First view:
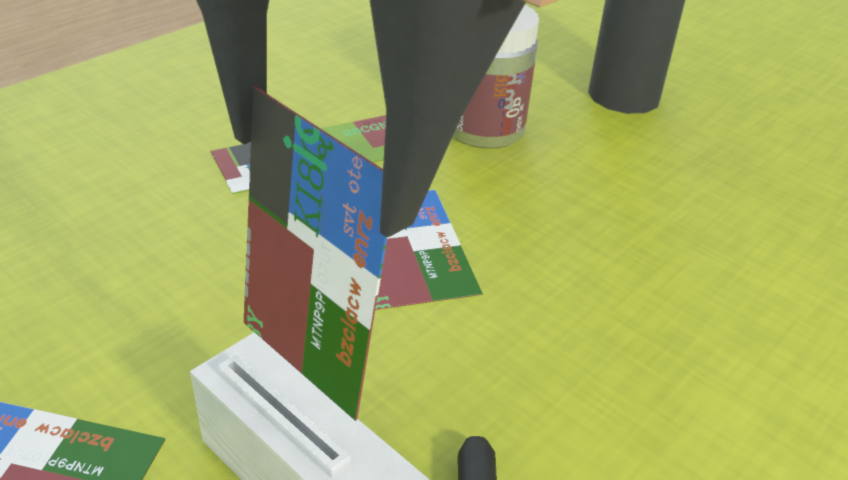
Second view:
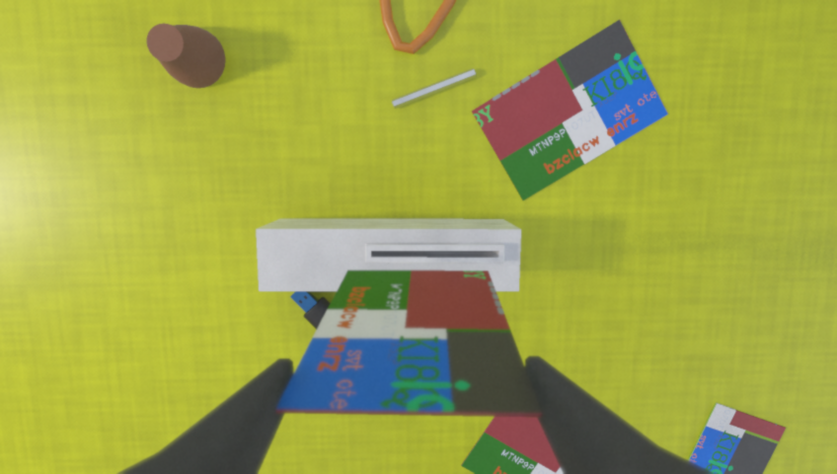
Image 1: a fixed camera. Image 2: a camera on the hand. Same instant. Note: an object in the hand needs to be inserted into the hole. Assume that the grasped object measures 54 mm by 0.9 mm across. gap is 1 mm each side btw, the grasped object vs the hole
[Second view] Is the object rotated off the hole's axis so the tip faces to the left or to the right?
right
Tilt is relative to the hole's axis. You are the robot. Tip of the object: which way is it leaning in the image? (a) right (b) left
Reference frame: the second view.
a
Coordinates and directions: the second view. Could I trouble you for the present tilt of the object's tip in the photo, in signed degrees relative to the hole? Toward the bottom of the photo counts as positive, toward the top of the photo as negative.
-6.2°
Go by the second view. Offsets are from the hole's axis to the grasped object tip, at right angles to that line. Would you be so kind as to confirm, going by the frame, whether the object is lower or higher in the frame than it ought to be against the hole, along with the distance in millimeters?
Lower, 1.9 mm
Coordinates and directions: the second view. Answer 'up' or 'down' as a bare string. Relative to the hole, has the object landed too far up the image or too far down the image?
down
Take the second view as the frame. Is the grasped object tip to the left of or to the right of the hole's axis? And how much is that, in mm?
left, 8.2 mm
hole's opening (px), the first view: [280, 408]
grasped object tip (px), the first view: [297, 369]
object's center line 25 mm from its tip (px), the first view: [303, 309]
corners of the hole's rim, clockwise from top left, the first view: [226, 365], [233, 360], [339, 455], [332, 460]
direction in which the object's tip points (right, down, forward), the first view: [-0.16, 0.80, 0.58]
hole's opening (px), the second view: [435, 254]
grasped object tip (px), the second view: [417, 271]
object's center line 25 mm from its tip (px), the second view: [415, 296]
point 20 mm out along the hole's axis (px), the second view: [438, 264]
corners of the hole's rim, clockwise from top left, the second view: [371, 250], [499, 250], [499, 257], [371, 257]
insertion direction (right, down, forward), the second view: [-0.01, -0.14, 0.99]
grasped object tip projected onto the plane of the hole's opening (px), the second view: [416, 258]
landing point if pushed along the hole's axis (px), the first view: [300, 418]
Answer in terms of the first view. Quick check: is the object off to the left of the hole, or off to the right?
It's off to the right.
